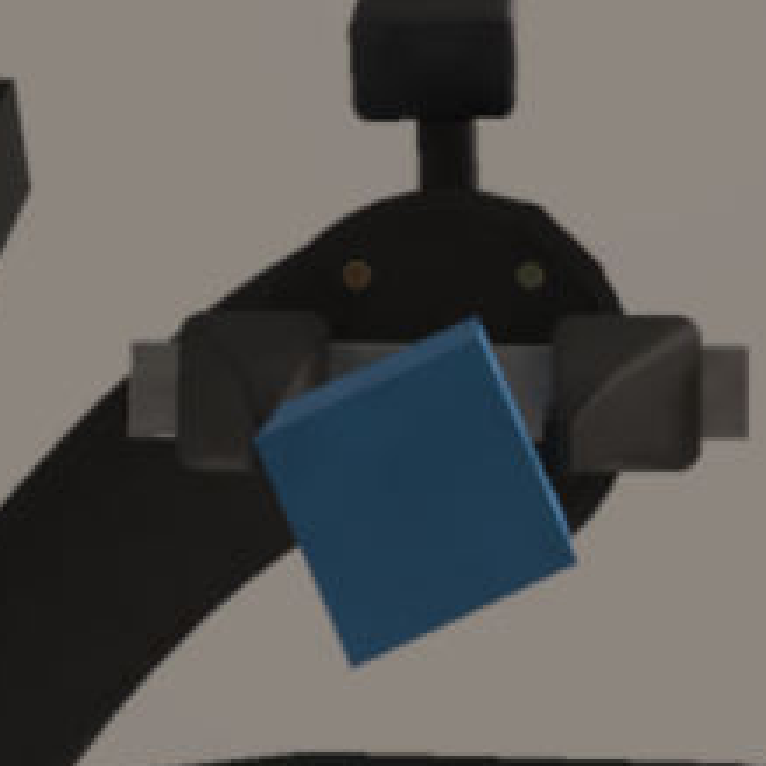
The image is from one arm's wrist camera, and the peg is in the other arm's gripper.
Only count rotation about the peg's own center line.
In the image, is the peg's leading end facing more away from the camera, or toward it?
toward

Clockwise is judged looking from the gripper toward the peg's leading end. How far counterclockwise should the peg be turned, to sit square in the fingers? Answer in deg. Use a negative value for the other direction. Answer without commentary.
25

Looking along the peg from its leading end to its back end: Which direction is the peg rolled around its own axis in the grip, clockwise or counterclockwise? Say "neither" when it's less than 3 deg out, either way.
counterclockwise
